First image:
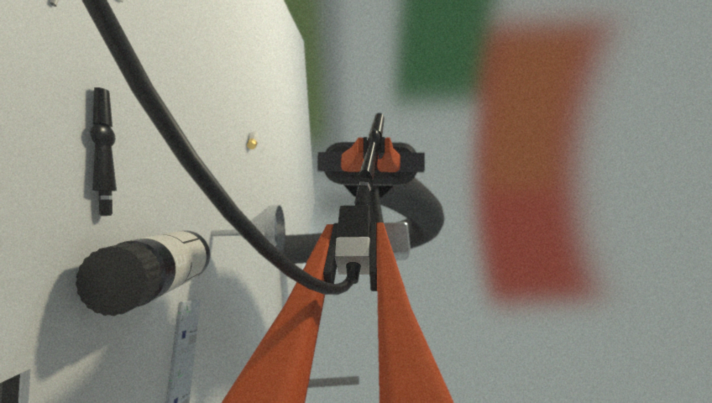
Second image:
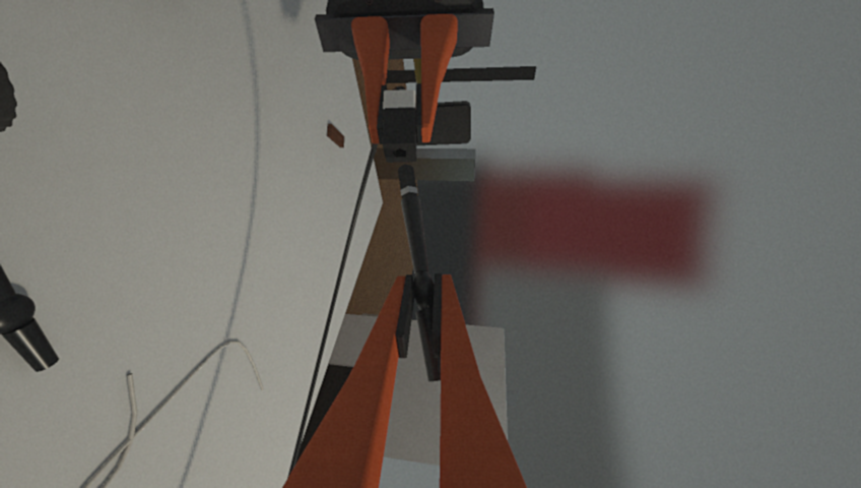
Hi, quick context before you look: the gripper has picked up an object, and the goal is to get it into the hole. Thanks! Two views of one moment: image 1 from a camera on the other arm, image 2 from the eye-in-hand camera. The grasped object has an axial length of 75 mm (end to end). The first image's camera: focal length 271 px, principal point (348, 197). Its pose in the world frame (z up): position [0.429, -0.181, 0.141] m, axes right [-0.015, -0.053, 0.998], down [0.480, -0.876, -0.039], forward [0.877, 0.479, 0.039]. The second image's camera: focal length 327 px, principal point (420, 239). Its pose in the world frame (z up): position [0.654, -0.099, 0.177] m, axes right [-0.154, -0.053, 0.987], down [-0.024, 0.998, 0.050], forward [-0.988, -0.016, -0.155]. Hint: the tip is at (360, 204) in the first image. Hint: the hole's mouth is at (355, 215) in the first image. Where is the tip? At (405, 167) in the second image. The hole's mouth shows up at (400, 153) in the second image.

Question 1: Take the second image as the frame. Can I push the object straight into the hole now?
Not yet. Swing the object's back end 8 degrees left, pivoting on its tip. Shift the object 2 mm left. Then guide it straight in.
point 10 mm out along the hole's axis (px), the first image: (356, 198)
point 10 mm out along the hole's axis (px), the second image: (400, 176)
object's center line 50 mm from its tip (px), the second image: (425, 299)
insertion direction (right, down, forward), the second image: [-0.01, -0.95, 0.31]
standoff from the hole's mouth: 6 mm
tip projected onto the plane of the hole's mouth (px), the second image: (405, 154)
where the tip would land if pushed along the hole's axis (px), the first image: (360, 214)
